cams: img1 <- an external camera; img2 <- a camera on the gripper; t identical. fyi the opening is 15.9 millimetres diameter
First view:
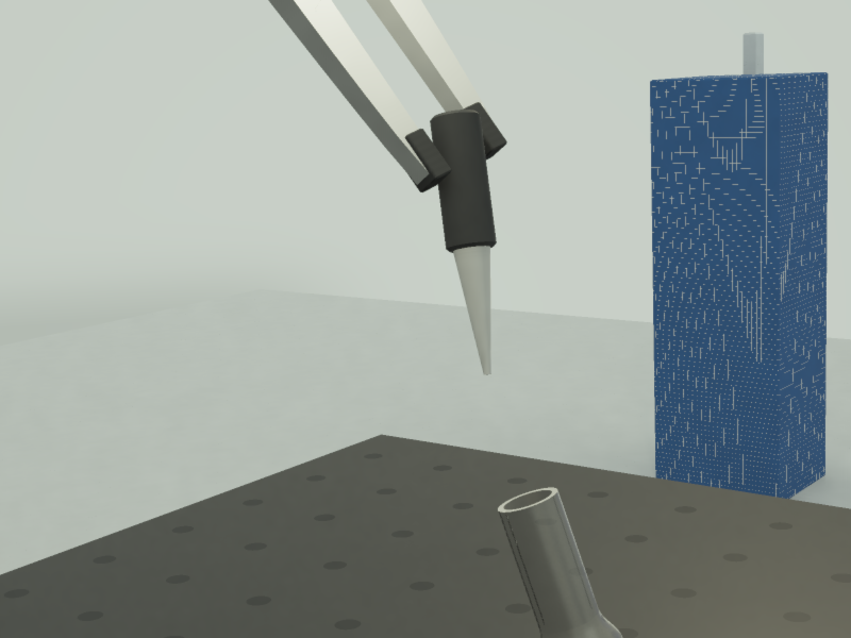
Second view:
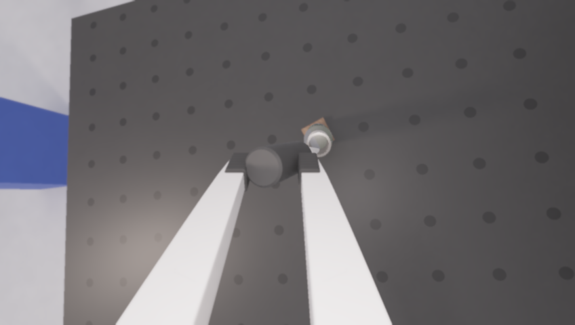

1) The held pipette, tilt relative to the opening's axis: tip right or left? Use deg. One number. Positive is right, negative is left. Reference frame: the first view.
-12
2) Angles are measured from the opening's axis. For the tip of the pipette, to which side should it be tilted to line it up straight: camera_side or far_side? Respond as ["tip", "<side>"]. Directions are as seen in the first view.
["tip", "far_side"]
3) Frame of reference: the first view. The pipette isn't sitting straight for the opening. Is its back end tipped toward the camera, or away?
Away
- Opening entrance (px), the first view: (527, 499)
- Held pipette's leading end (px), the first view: (487, 374)
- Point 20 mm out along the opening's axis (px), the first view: (506, 439)
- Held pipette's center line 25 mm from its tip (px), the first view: (477, 294)
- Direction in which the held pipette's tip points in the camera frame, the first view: [0.12, 0.99, -0.07]
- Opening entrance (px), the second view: (318, 144)
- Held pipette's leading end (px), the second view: (317, 150)
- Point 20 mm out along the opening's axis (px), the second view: (318, 147)
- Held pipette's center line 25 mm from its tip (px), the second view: (306, 153)
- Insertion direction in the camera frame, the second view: [0.10, -0.15, 0.98]
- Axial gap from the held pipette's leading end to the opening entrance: 41.2 mm
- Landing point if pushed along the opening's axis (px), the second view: (317, 144)
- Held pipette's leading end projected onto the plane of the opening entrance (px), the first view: (530, 498)
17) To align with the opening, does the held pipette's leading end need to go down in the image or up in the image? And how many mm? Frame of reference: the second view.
0.5 mm down
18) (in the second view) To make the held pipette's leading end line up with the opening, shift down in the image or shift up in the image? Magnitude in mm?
0.5 mm down
